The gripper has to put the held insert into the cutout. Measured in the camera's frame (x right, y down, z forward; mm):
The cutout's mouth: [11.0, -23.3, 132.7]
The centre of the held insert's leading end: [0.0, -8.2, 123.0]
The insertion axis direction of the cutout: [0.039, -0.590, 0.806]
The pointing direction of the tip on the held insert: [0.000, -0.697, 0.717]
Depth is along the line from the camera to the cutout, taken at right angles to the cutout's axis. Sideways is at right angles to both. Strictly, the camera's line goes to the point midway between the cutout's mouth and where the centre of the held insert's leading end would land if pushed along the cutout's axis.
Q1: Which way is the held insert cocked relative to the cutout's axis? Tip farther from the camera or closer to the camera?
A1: Closer
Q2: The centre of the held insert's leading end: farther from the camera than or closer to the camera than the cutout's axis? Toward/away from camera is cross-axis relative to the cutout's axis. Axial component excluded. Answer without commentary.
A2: Farther
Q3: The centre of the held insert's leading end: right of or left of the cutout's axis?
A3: Left
